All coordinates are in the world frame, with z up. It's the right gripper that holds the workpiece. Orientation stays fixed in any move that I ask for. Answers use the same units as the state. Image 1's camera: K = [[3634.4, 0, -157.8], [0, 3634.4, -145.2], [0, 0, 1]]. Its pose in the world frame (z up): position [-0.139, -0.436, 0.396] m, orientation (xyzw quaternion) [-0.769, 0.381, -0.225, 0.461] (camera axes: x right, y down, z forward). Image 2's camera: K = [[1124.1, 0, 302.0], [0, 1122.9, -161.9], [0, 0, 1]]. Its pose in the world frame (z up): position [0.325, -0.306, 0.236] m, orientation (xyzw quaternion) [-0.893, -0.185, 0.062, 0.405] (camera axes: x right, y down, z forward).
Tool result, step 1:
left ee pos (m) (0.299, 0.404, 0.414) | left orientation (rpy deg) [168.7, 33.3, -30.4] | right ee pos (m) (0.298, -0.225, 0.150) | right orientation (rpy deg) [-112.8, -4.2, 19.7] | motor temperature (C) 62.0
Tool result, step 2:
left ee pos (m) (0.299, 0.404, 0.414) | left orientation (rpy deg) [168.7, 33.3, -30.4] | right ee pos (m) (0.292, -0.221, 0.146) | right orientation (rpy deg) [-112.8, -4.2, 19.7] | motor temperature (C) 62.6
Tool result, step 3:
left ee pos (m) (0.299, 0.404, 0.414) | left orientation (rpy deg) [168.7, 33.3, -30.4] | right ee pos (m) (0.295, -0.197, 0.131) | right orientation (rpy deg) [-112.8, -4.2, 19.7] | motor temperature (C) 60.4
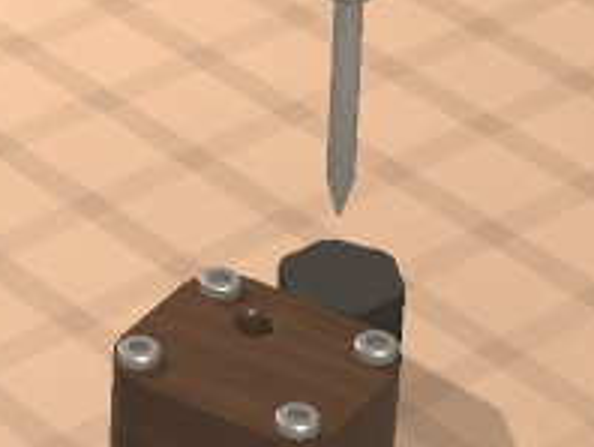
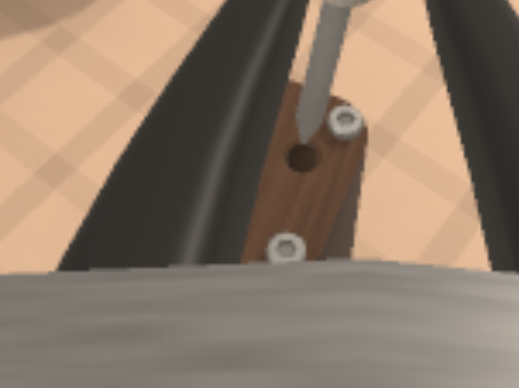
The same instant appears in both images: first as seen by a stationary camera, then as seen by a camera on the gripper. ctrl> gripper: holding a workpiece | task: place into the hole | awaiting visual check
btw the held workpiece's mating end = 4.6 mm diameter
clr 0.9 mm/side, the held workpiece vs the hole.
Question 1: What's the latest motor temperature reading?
60.4 C
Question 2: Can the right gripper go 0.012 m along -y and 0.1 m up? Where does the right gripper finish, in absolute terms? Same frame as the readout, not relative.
(0.295, -0.209, 0.231)
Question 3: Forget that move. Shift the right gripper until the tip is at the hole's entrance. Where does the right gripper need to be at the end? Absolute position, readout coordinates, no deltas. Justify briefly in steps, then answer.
Now at (0.295, -0.197, 0.131)
Move by (-0.004, 0.012, -0.024)
x: 0.295 - 0.004 = 0.291
y: -0.197 + 0.012 = -0.185
z: 0.131 - 0.024 = 0.107
Final answer: (0.291, -0.185, 0.107)
